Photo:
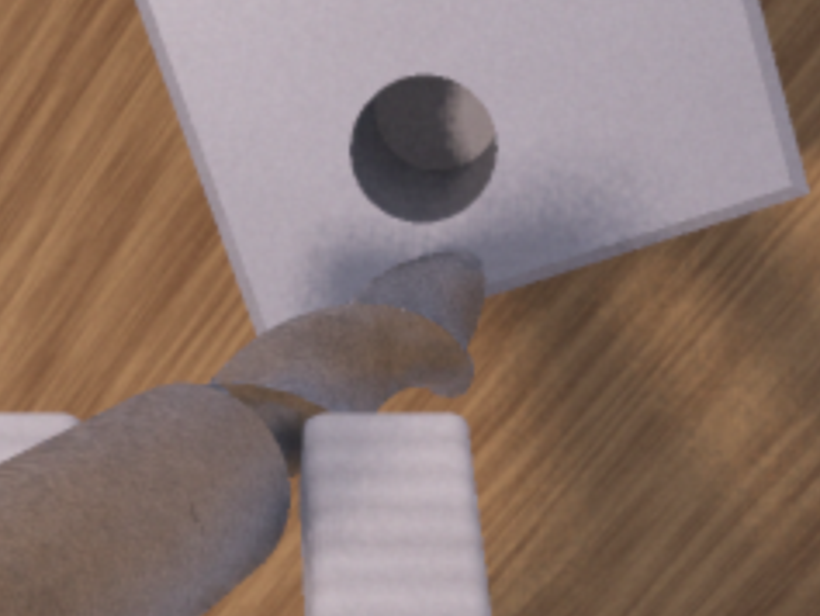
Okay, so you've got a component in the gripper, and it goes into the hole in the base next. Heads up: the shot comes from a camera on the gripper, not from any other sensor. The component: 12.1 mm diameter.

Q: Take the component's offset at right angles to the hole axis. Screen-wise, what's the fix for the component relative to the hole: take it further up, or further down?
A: Take it further up on the screen.
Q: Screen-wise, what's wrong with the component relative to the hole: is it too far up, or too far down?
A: It's too far down on the screen.
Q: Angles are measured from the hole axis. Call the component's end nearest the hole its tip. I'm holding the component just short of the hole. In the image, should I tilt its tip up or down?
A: Up
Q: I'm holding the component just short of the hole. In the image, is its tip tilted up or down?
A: Down
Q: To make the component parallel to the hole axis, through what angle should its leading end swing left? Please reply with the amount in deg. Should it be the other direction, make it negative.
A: 11
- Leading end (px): (447, 317)
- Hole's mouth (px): (423, 149)
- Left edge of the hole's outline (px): (349, 148)
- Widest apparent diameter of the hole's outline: 150 px
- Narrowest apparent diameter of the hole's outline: 146 px
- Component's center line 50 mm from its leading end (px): (262, 439)
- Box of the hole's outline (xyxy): [350, 74, 497, 223]
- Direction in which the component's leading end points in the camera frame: [0.35, -0.28, 0.89]
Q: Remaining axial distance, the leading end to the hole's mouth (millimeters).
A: Hard to tell when looking along the axis: roughly 0 to 15 mm. A look from the side would settle it.
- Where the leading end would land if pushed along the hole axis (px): (449, 309)
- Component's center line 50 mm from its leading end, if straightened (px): (413, 507)
